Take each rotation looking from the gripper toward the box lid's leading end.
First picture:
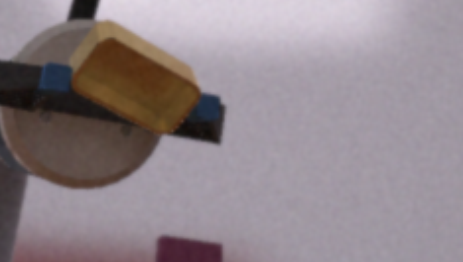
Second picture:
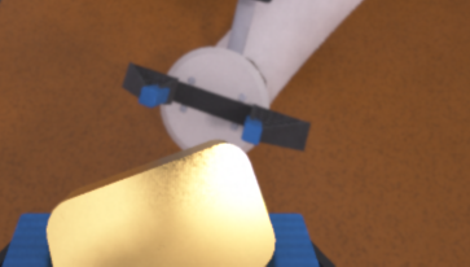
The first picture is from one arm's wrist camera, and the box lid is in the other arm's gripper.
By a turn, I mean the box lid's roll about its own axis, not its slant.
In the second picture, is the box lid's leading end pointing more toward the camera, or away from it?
away
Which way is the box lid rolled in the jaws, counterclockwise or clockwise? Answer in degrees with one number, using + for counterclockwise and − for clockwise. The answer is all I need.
+19
